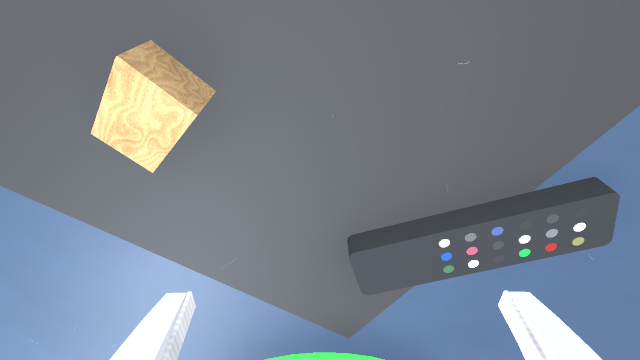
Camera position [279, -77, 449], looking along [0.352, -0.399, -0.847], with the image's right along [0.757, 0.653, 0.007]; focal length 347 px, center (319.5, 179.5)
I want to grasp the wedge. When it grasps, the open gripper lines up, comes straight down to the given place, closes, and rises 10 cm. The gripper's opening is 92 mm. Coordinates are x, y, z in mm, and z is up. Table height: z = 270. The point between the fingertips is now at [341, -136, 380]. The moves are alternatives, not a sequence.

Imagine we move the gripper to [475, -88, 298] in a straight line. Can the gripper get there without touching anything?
Yes

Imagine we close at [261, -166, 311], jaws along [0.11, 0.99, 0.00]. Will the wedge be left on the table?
Yes
